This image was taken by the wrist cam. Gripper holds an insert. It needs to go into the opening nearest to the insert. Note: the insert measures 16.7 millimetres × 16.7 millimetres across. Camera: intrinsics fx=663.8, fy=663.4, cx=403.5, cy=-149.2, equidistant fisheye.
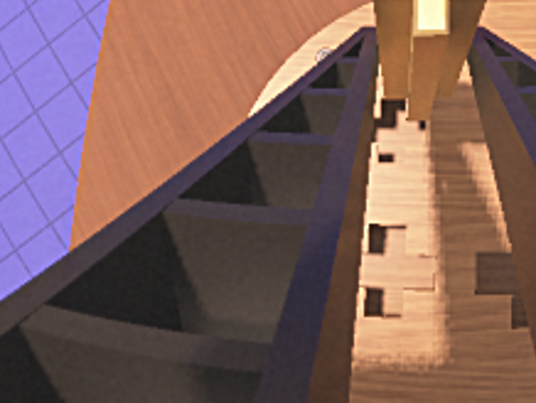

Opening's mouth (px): (391, 130)
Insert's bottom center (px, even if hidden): (418, 88)
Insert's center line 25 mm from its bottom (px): (420, 64)
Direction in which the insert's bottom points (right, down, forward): [0.00, 0.54, 0.84]

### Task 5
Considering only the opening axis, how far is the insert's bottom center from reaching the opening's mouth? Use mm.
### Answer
Unclear from nearly end-on: roughly 12 to 32 mm. A side view would help.
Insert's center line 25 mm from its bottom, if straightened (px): (419, 65)
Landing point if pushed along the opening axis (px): (417, 104)

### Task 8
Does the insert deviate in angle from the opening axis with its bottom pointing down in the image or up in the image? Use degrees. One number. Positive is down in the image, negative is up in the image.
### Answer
1

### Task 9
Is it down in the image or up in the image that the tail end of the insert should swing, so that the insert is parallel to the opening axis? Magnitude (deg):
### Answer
1° down

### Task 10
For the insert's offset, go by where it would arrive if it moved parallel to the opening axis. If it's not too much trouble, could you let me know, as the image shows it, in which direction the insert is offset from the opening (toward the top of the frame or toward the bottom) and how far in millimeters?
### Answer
Toward the top of the frame, 7 mm

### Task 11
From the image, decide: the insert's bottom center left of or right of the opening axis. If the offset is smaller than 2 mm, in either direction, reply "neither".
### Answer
Right

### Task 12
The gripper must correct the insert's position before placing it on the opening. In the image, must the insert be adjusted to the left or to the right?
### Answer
To the left

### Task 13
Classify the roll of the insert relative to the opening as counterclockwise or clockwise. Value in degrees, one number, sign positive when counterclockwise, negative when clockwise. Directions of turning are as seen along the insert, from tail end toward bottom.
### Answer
2
